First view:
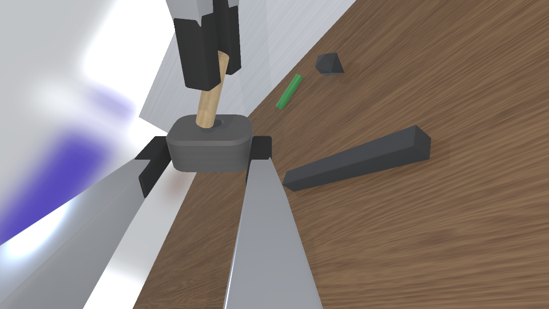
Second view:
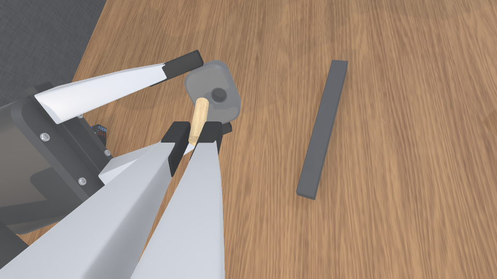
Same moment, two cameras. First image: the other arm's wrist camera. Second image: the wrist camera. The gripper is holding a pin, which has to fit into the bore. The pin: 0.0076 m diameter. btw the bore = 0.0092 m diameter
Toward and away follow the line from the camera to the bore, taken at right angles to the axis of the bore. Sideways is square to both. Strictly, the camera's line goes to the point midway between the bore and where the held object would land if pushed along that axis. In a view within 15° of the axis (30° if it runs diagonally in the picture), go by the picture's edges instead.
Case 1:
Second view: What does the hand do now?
Tilt the pin's back end 10° left and 17° toward the camera, pivoting on its leading end. Shift the pin 7.1 mm right and 6.5 mm toward the camera. Then slide it straight in.
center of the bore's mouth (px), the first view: (212, 122)
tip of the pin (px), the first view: (204, 122)
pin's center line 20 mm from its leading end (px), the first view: (213, 82)
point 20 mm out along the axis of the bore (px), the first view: (206, 81)
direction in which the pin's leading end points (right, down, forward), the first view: [-0.33, 0.71, 0.62]
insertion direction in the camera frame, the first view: [0.00, 0.81, 0.58]
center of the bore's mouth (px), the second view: (218, 95)
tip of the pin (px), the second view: (202, 102)
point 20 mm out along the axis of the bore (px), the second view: (214, 107)
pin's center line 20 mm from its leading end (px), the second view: (198, 125)
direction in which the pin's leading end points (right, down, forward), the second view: [-0.02, -0.74, 0.68]
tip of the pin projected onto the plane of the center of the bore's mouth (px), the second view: (204, 99)
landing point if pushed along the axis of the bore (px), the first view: (206, 132)
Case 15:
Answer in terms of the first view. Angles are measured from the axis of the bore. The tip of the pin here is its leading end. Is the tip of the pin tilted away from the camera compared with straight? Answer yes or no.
yes
